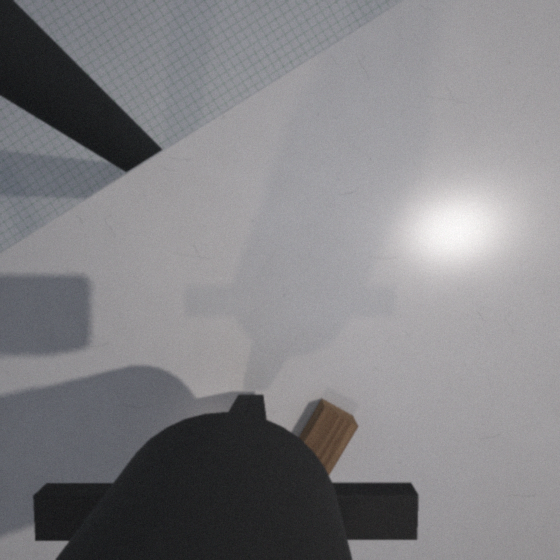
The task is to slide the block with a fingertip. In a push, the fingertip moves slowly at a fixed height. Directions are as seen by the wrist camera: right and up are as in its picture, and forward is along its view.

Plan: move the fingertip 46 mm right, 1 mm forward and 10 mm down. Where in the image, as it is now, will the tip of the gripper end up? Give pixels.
[329, 414]

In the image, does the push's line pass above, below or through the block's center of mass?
Above it

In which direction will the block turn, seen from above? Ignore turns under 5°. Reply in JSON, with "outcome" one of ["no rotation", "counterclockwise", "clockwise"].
{"outcome": "clockwise"}

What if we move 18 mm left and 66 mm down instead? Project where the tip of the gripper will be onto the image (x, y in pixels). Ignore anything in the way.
[221, 510]
